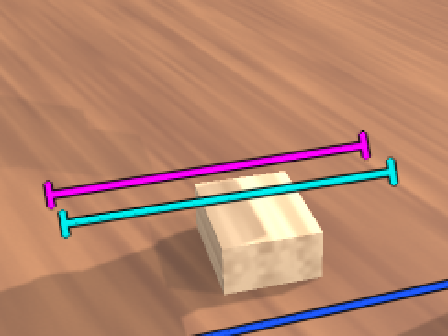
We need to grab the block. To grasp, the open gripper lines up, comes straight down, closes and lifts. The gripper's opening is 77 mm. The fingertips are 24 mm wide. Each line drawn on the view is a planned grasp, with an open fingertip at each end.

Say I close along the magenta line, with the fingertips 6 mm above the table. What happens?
The fingers miss it, and close on air.
